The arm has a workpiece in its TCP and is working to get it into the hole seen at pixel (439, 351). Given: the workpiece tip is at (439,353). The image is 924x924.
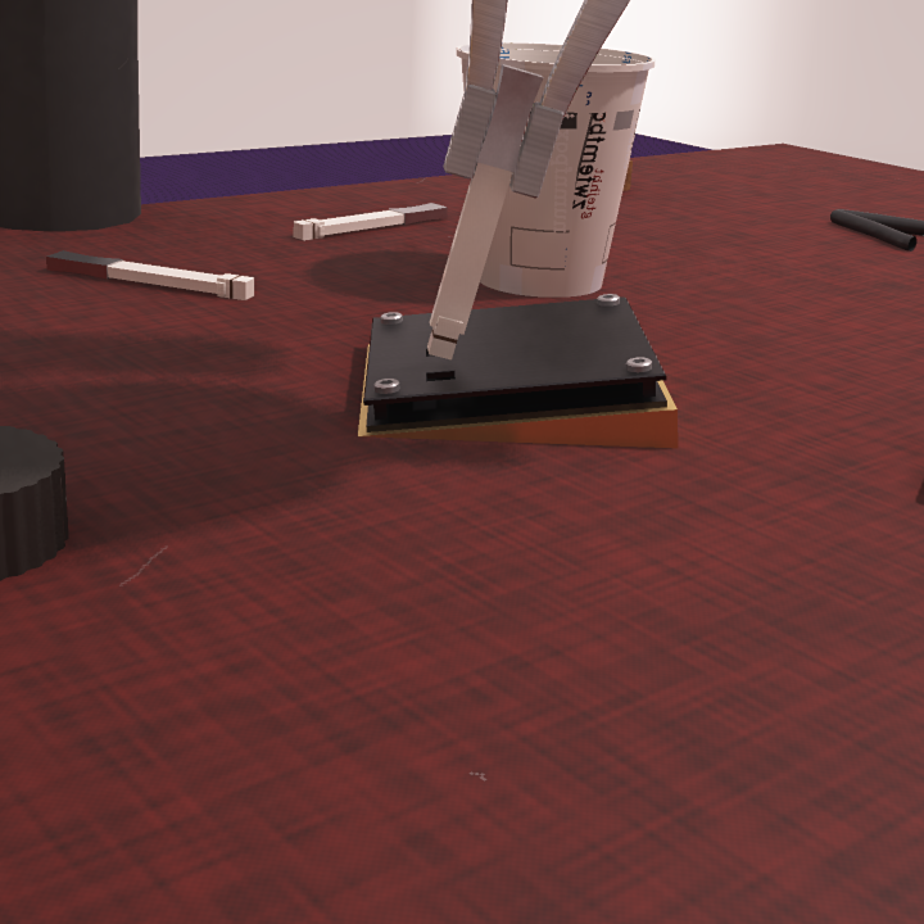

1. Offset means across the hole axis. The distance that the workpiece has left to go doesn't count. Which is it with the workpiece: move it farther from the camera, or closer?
Move it farther from the camera, 10.9 mm.
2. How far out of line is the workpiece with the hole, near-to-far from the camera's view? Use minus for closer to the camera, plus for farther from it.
-10.9 mm
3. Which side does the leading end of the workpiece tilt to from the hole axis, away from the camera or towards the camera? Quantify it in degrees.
0 degrees
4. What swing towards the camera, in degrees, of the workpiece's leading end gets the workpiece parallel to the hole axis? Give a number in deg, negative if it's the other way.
0
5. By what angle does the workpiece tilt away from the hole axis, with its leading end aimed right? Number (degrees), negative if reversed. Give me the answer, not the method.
-21
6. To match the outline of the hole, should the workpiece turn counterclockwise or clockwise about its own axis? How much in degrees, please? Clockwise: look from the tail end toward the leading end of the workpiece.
clockwise, 3 degrees
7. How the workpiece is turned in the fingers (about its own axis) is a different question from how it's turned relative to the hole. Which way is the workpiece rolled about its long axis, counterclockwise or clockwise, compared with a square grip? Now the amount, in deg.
counterclockwise, 3 degrees
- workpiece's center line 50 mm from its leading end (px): (498,153)
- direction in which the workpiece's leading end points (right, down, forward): [-0.28, 0.90, 0.34]
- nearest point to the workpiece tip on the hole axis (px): (438,340)
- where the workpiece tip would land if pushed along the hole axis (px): (440,364)
